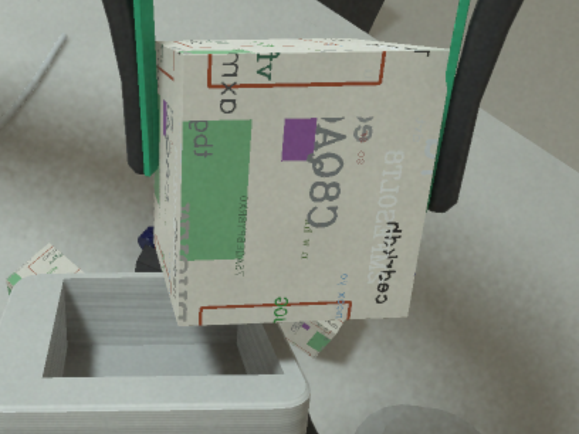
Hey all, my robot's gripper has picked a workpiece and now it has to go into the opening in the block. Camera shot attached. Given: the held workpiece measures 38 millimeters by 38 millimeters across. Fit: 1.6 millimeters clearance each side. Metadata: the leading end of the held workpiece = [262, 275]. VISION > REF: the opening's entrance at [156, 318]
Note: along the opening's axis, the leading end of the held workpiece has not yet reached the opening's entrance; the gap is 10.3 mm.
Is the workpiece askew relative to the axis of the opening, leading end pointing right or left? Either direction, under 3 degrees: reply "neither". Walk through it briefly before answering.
Leading end at [262, 275]
30 mm back along its center line: [274, 117]
If it were straight, that would be at [274, 117]
The difference has a component of 0.1 px right
At about 5.87 px/mm, that's 0.1 / 5.87 = 0.0 mm
Its back end leans asin(0.0 / 30) = 0° that way
Final answer: neither
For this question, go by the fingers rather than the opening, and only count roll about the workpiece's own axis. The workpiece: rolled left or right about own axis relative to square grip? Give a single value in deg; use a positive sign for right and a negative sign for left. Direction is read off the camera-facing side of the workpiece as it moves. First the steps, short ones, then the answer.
Across its leading end, its midline runs from [164, 278] to [359, 271]
Square in the fingers, that would run from [170, 259] to [367, 292]
So it's rolled about 29° right
Final answer: 29
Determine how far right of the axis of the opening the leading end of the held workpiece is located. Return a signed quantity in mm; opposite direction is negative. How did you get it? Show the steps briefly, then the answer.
Leading end at [262, 275], opening at [156, 318]
Gap along the axis ≈ 10.3 mm
Pushed straight in, it lands at [259, 322]
Its miss has a component of 102.3 px right
Scale that way ≈ 5.05 px/mm
Offset = 102.3 / 5.05 = 20.3 mm
Final answer: 20.3
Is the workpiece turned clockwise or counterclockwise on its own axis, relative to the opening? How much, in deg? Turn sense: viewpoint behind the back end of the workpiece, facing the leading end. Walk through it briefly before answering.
Across its leading end, its midline runs from [164, 278] to [359, 271]
Matched to the opening, that would run from [163, 276] to [361, 273]
So it's rolled about 3° counterclockwise
Final answer: Counterclockwise, 3 degrees
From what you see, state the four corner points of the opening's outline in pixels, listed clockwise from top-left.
[63, 278], [240, 275], [284, 374], [42, 377]
